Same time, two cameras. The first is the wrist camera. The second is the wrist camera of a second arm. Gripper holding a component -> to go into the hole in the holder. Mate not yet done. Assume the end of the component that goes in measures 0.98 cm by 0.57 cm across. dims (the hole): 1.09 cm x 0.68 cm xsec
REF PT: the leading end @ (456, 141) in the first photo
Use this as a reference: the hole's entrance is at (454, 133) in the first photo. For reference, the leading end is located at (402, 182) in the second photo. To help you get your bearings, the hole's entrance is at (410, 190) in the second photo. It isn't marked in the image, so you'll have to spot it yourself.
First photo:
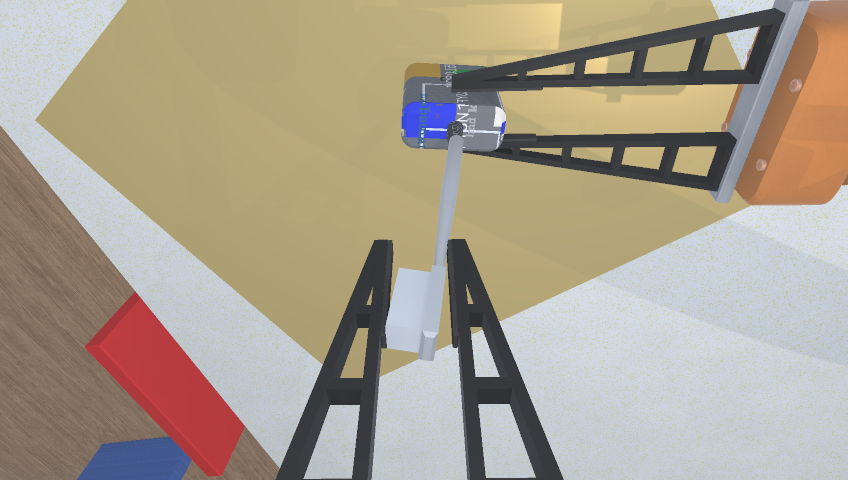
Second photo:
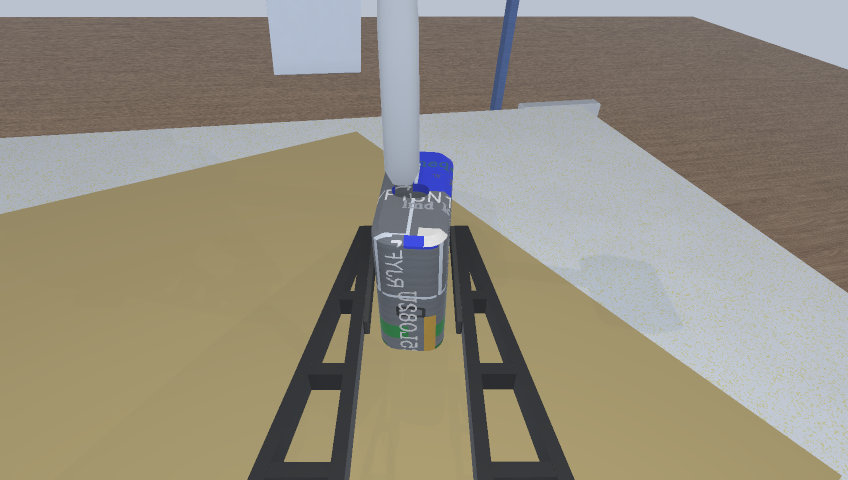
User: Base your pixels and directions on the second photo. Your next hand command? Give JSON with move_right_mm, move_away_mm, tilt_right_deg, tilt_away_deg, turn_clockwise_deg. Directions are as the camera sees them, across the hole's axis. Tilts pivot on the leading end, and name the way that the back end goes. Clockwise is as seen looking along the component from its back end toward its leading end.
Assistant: {"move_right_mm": 2.2, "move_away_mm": 0.4, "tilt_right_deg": 0, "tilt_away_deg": -7, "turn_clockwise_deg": -2}
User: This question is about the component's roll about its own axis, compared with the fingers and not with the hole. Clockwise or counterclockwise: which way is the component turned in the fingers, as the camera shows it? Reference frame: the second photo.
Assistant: clockwise
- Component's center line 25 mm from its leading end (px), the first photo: (452, 172)
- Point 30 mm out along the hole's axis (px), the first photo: (459, 169)
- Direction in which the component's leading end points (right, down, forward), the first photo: [0.12, -0.62, 0.77]
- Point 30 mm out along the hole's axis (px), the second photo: (408, 93)
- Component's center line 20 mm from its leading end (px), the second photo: (400, 114)
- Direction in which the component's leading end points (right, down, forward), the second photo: [0.01, 0.80, 0.60]
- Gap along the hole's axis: 3 mm
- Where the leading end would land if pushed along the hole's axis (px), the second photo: (402, 191)
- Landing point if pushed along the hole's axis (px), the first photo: (455, 137)
